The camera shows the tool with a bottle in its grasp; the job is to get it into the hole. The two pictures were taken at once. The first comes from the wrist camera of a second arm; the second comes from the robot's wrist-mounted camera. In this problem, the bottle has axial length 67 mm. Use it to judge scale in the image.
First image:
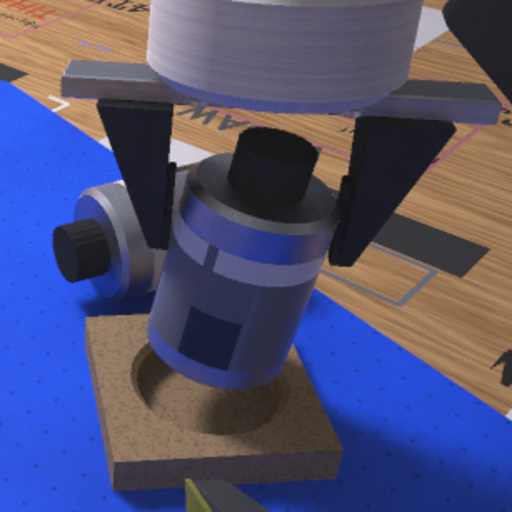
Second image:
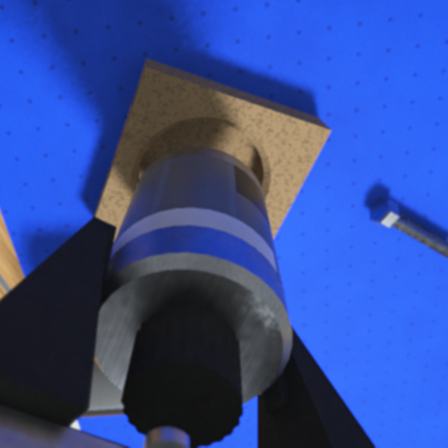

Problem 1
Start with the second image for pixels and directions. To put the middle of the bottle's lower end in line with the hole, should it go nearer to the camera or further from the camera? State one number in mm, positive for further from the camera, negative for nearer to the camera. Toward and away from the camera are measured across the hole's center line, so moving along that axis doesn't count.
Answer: -1.9
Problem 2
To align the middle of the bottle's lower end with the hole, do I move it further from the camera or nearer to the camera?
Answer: Nearer
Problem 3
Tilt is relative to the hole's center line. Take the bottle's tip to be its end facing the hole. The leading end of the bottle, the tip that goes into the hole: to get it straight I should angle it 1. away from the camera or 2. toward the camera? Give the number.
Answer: 2
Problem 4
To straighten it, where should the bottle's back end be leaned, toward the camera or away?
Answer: It should be leaned away from the camera.
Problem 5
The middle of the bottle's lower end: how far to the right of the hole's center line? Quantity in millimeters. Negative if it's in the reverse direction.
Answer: -2.1
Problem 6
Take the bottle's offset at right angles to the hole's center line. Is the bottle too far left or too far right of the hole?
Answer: left
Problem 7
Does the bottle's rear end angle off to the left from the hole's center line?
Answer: Yes
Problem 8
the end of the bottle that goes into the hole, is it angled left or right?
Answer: right
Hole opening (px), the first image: [209, 378]
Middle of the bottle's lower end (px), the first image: [213, 347]
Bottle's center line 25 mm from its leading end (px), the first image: [235, 278]
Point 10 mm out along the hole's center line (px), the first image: [212, 352]
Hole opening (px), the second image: [201, 182]
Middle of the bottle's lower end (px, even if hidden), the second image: [199, 204]
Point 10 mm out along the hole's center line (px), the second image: [204, 198]
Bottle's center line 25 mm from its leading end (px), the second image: [194, 253]
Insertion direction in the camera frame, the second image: [-0.07, -0.40, 0.91]
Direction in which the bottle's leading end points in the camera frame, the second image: [0.07, -0.35, 0.93]
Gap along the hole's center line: 9.6 mm
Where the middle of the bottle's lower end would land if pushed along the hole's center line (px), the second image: [196, 188]
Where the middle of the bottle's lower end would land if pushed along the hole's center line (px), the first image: [209, 372]
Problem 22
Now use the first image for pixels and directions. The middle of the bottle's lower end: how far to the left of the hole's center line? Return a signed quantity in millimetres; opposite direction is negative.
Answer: 0.0
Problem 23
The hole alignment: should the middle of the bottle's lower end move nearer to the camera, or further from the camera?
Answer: Nearer
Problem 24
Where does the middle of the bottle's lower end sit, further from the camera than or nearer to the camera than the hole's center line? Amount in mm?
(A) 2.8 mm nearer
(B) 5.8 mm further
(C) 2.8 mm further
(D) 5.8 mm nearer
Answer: C
